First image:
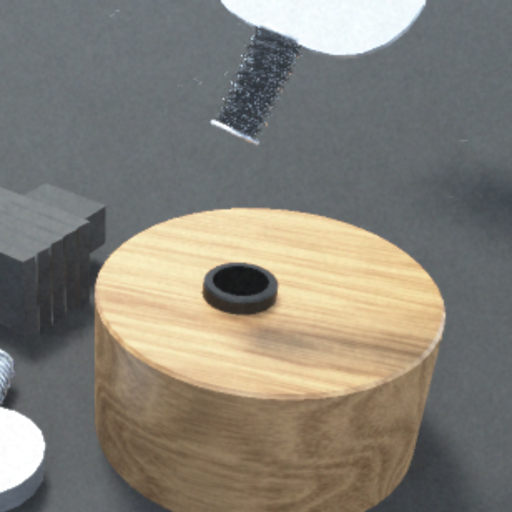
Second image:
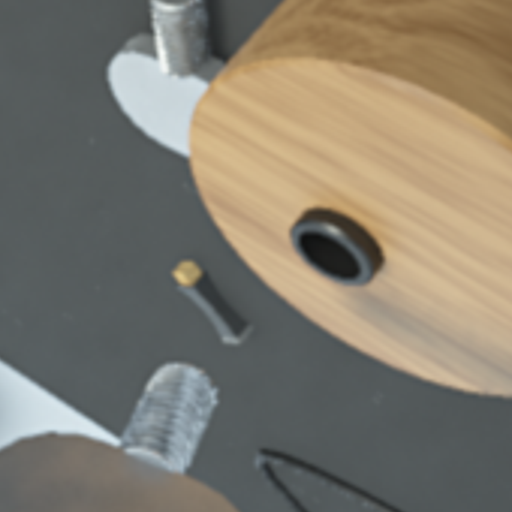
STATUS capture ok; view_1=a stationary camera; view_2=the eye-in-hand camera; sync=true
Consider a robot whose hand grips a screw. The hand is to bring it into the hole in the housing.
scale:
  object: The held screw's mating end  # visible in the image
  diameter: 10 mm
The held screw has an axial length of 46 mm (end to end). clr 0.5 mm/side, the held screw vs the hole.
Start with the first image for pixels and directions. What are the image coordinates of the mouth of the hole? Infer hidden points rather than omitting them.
(240, 280)

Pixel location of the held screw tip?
(233, 134)

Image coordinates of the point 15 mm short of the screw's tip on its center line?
(272, 54)

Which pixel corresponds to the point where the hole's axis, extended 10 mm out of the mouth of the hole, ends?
(245, 236)

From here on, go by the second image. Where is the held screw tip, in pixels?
(184, 387)

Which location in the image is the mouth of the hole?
(328, 255)

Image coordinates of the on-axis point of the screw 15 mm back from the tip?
(153, 456)

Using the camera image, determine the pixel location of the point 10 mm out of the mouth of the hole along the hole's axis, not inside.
(288, 303)

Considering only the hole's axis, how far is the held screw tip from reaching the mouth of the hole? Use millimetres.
30 mm

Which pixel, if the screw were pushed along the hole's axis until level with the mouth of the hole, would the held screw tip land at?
(306, 242)

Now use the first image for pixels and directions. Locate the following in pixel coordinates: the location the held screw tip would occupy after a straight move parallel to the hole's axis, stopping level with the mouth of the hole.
(221, 277)

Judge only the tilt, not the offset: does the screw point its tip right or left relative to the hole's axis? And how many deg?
21.1 deg left

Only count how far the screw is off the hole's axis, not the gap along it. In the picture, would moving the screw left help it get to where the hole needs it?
No

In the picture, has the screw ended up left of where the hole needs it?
Yes

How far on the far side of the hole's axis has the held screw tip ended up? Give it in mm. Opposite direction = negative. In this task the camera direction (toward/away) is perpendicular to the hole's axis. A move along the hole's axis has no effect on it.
+1

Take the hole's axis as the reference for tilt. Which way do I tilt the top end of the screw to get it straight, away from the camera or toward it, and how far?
Toward the camera, 24.7 degrees

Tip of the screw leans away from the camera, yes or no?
No
